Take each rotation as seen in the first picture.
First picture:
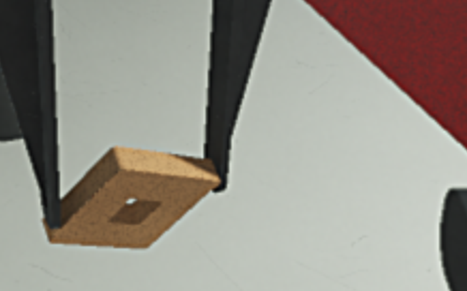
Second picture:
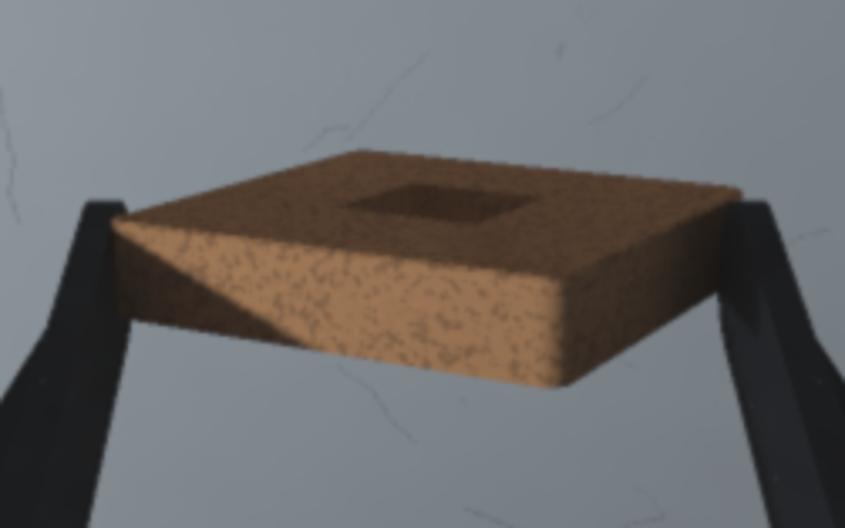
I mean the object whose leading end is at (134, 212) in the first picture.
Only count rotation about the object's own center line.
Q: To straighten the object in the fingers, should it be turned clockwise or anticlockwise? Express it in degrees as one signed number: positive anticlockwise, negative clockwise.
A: 29
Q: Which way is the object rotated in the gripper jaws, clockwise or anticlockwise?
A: Clockwise
